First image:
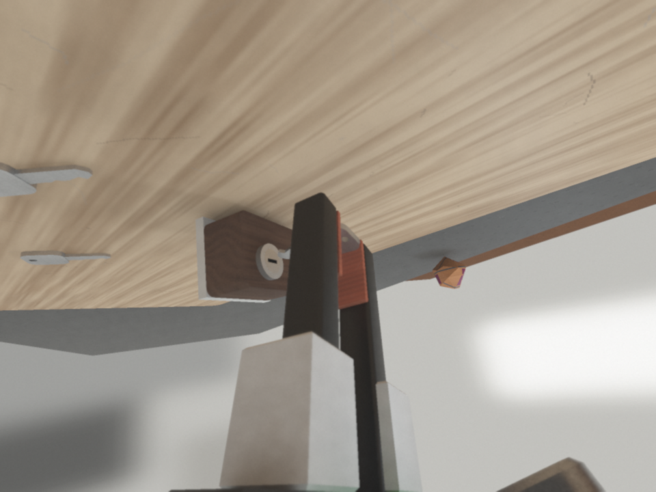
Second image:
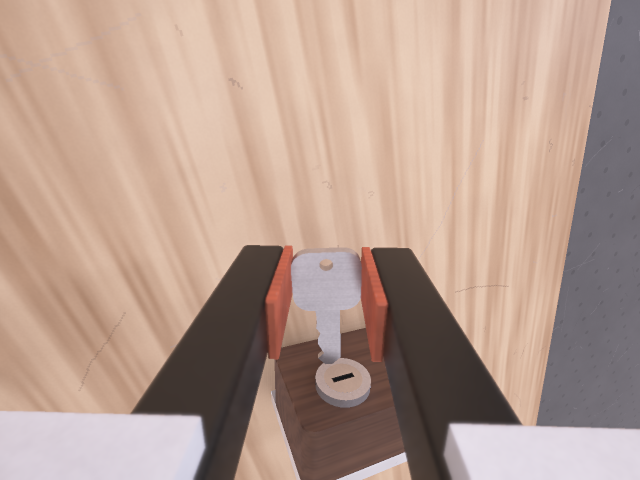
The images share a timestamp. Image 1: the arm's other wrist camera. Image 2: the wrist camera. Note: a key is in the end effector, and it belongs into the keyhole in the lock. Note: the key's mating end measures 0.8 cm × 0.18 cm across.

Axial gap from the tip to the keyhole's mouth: 9.1 mm
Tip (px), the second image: (328, 362)
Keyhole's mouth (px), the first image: (272, 261)
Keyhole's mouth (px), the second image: (343, 377)
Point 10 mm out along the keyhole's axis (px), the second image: (344, 355)
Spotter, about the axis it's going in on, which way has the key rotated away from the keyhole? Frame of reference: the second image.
Clockwise
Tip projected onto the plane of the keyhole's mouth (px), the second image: (327, 381)
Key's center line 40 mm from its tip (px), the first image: (344, 237)
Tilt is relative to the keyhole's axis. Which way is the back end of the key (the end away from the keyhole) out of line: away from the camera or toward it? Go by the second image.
Toward it
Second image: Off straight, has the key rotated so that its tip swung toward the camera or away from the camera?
Away from the camera
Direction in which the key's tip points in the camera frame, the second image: [0.03, 0.89, 0.45]
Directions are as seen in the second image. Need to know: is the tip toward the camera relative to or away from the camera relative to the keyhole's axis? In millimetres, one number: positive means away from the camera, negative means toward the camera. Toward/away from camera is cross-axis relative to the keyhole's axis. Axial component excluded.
-2.7
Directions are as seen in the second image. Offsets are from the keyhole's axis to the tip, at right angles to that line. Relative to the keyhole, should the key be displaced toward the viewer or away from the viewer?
Away from the viewer
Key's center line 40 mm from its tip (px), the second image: (326, 263)
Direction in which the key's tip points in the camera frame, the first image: [-0.84, 0.23, 0.50]
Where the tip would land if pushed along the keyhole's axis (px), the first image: (265, 259)
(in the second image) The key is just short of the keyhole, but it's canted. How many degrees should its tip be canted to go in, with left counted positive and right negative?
+3°
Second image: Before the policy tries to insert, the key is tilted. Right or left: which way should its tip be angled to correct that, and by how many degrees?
Left, 3 degrees
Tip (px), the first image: (279, 255)
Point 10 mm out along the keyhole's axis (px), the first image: (287, 256)
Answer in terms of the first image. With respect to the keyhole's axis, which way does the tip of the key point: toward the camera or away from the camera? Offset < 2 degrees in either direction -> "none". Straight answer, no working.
Away
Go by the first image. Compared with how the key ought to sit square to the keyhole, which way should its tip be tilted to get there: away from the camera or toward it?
Toward it
